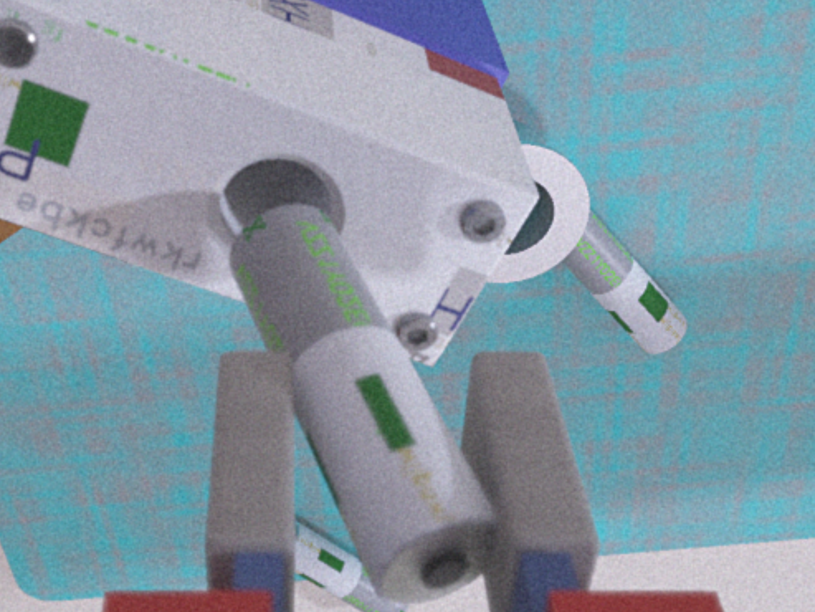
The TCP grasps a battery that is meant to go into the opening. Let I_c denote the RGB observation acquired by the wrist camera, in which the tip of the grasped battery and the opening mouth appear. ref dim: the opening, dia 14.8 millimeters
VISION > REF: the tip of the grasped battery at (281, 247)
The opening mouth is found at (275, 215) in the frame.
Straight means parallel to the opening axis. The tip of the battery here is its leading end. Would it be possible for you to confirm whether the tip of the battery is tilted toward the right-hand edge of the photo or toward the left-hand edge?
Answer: It is tilted toward the left-hand edge.
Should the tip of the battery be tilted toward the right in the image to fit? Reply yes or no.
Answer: yes
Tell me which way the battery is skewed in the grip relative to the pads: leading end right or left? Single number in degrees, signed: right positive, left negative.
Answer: -19
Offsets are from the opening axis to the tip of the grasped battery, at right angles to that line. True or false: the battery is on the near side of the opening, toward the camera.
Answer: False
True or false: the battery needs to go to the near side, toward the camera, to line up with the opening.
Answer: True
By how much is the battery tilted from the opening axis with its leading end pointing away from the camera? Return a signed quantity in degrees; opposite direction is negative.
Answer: -10
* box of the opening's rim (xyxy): [219, 164, 332, 263]
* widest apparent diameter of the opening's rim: 114 px
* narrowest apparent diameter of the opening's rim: 98 px
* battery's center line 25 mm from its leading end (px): (351, 386)
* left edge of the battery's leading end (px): (228, 259)
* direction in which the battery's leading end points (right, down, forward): [-0.32, -0.69, 0.64]
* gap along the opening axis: 5.1 mm
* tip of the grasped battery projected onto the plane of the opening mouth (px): (281, 227)
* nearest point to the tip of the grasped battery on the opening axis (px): (275, 235)
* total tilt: 21 degrees
